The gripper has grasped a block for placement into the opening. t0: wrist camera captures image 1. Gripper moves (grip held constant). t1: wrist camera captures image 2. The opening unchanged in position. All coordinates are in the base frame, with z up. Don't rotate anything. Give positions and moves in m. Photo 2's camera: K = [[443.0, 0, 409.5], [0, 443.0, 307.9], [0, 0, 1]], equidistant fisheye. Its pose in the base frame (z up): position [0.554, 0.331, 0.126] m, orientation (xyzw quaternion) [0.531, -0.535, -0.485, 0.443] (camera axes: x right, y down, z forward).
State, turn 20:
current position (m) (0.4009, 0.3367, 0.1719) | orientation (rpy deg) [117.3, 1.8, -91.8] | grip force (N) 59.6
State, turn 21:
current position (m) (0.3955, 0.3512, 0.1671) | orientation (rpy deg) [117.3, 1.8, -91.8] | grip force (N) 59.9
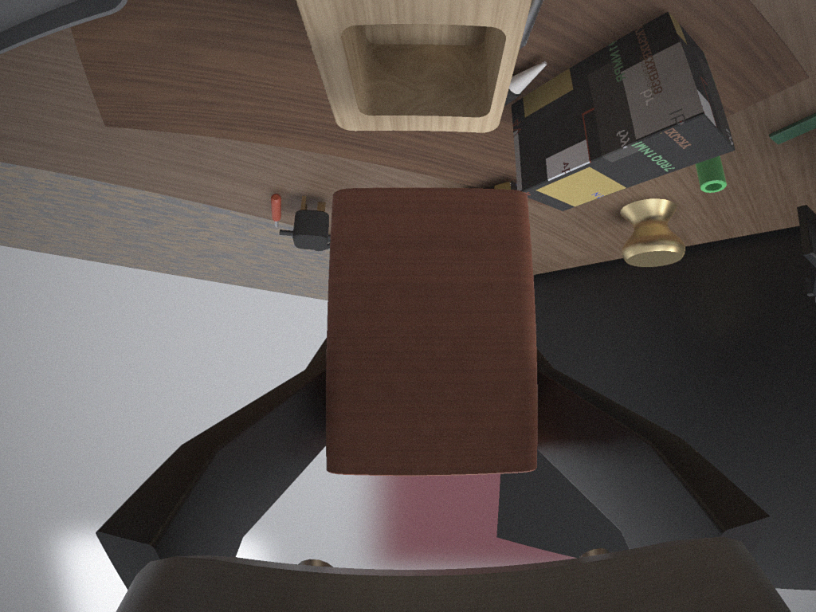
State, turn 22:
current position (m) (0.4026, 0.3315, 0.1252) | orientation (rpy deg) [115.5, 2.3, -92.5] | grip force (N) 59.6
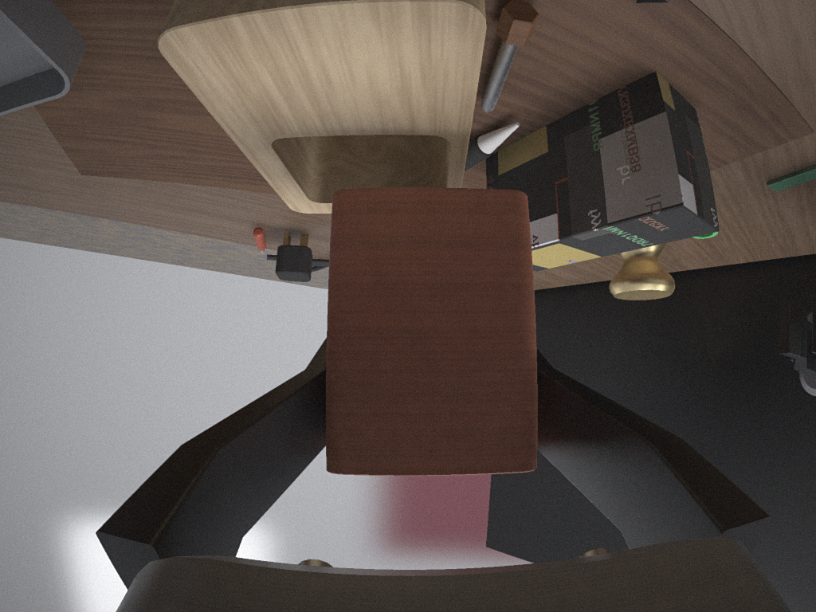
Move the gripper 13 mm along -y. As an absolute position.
(0.4026, 0.3185, 0.1252)

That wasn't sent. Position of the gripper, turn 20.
(0.4009, 0.3367, 0.1719)
